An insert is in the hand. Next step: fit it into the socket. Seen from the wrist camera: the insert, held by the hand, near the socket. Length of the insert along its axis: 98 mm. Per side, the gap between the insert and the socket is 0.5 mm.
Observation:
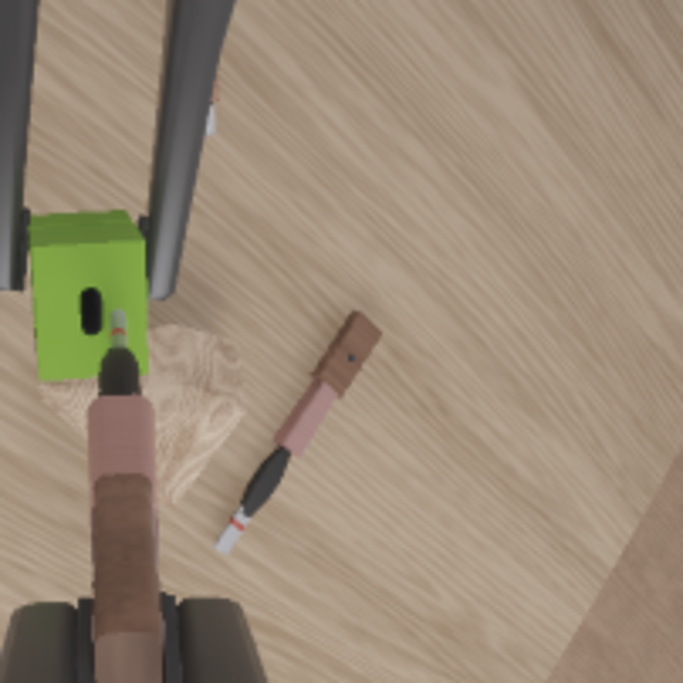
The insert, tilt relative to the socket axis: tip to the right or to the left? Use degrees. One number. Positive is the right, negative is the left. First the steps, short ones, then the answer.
Tip at (118, 329)
50 mm back along its center line: (122, 461)
If it were straight, that would be at (159, 442)
The difference has a component of 40.9 px to the left
At about 8.41 px/mm, that's 40.9 / 8.41 = 4.9 mm
Its back end leans asin(4.9 / 50) = 6° that way, so its tip points to the right
Answer: 6
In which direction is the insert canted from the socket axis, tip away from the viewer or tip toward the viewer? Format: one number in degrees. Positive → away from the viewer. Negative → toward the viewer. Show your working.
If it were straight, the insert would be seen about 16° from end-on
It's seen about 18° from end-on
Its back end leans 18 - 16 = 2° away from the viewer, so its tip points toward the viewer
Answer: -2
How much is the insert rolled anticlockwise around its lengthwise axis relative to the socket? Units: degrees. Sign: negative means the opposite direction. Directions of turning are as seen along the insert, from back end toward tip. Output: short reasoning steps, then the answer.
Across its tip, its midline runs from (110, 330) to (126, 329)
Matched to the socket, that would run from (110, 330) to (126, 329)
So it's rolled about 0°
Answer: 0
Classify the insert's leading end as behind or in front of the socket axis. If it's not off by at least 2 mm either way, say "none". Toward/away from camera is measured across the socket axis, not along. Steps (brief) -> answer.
Tip at (118, 329), socket at (91, 311)
Gap along the axis ≈ 0.4 mm
Pushed straight in, it lands at (117, 329)
Its miss has a component of 25.0 px away from the viewer
Scale that way ≈ 6.06 px/mm
Offset = 25.0 / 6.06 = 4.1 mm
Answer: Behind
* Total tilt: 6°
